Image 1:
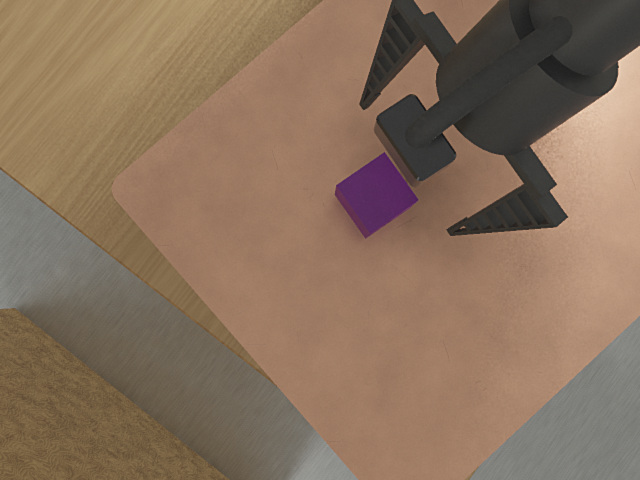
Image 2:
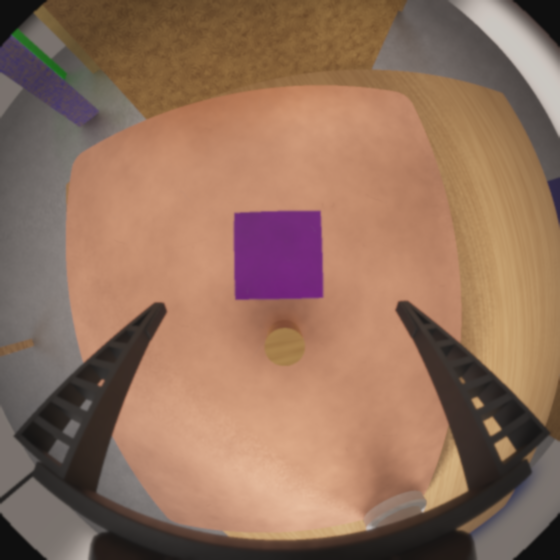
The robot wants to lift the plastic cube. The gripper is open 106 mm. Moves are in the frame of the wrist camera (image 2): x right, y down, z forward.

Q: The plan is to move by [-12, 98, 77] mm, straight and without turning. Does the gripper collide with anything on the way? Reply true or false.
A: true

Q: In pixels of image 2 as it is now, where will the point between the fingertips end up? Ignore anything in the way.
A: [266, 409]

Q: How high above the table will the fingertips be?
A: -10 mm
